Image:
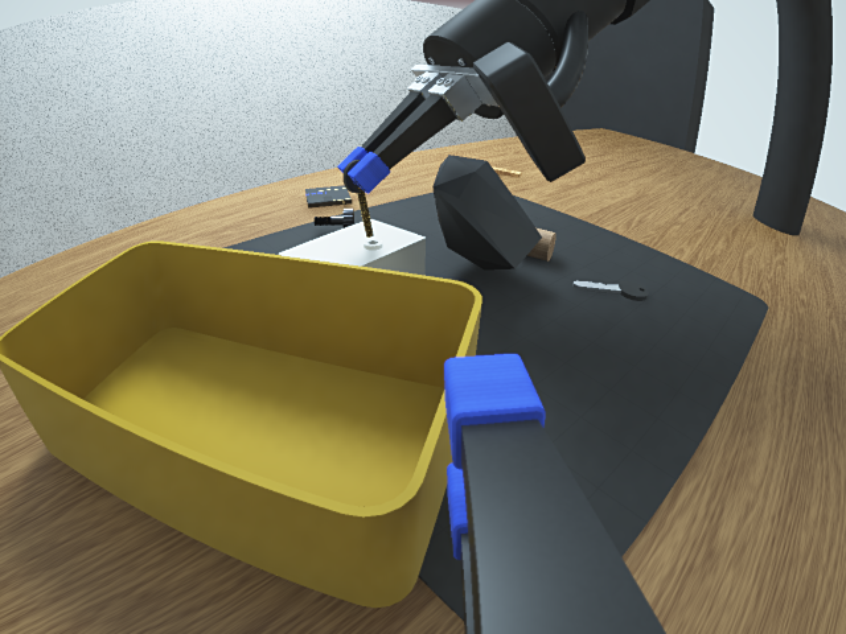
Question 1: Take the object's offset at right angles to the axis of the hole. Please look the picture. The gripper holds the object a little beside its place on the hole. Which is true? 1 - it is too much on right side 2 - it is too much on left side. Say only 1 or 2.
2

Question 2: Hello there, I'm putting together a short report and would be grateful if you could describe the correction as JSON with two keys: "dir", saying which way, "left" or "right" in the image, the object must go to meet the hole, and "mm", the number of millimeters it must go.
{"dir": "right", "mm": 1.7}

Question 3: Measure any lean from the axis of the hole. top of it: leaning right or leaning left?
left
